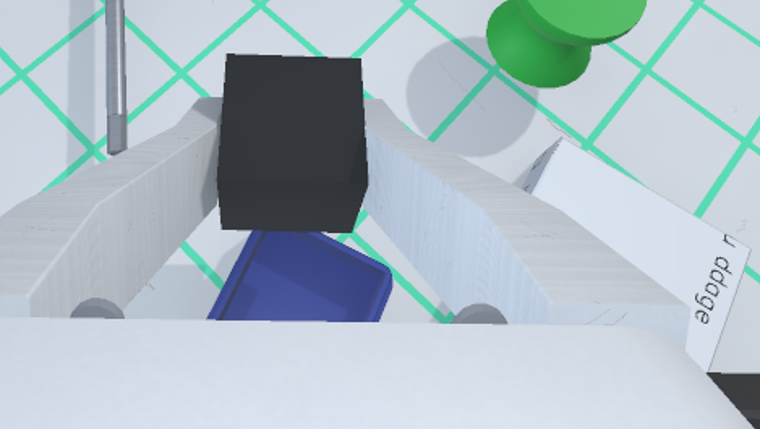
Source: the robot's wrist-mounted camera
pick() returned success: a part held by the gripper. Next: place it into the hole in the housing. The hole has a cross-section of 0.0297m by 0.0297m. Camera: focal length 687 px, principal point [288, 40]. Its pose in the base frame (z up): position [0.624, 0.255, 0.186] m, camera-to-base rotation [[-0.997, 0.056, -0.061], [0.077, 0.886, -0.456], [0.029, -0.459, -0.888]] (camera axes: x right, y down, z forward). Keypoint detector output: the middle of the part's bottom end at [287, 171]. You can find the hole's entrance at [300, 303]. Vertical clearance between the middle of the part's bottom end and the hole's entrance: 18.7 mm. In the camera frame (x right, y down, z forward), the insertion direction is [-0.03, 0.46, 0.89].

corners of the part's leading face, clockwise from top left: [229, 115], [346, 118], [351, 233], [221, 229]
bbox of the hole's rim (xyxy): [209, 214, 386, 404]
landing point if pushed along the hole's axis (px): [285, 193]

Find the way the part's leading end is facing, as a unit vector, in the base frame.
[0.03, 0.14, -0.99]

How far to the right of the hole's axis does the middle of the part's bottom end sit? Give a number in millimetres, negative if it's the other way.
-3

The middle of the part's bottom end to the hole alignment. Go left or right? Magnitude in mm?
right, 3 mm

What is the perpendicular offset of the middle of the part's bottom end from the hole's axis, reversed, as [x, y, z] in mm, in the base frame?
[-1.4, 25.1, 0.0]

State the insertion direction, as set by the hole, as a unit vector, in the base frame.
[0.00, 0.00, -1.00]

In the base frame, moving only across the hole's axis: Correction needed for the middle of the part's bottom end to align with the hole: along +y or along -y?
+y

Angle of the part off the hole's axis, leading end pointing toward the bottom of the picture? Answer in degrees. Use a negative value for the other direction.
8.0

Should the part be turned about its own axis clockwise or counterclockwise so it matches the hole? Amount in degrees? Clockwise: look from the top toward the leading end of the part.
clockwise, 25.5 degrees

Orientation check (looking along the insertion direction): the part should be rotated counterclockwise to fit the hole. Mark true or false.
False

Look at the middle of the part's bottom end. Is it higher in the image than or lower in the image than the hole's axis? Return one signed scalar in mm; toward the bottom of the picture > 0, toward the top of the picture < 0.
-25

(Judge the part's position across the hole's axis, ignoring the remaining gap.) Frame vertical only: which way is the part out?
Toward the top
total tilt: 8.1 degrees
